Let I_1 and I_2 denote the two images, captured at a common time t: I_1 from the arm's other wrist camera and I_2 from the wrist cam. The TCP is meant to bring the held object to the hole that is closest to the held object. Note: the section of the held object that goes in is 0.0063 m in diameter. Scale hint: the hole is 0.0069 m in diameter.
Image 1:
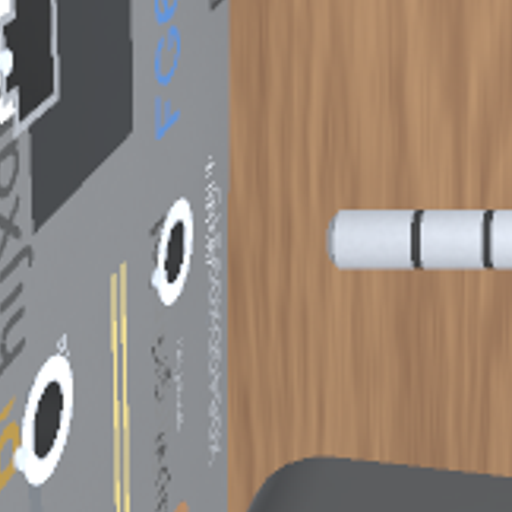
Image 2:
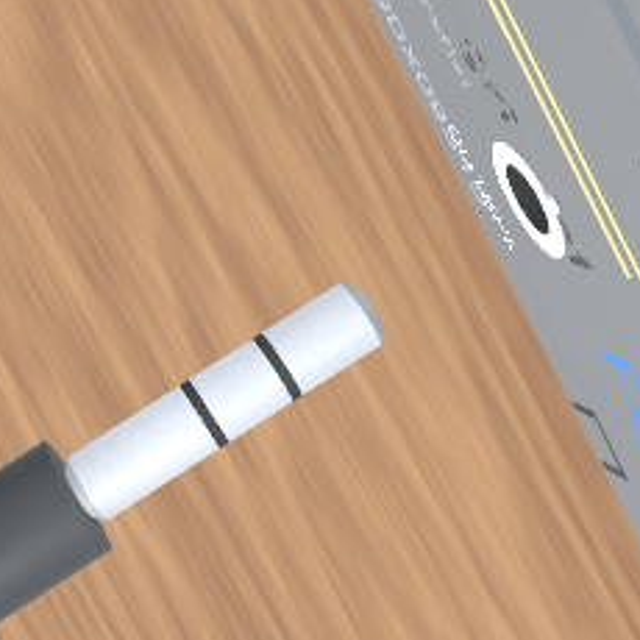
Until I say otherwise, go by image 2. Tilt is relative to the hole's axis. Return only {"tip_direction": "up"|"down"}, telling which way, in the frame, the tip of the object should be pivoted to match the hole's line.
{"tip_direction": "down"}
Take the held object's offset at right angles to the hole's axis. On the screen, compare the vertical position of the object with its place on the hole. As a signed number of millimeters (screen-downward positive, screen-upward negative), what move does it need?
-2.2 mm
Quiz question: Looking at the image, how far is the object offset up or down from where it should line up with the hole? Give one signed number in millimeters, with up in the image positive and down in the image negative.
-2.2 mm
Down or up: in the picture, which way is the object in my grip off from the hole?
down
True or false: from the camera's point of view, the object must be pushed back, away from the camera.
False
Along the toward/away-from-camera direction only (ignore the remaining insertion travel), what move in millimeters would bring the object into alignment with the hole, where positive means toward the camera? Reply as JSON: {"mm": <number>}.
{"mm": 1.8}
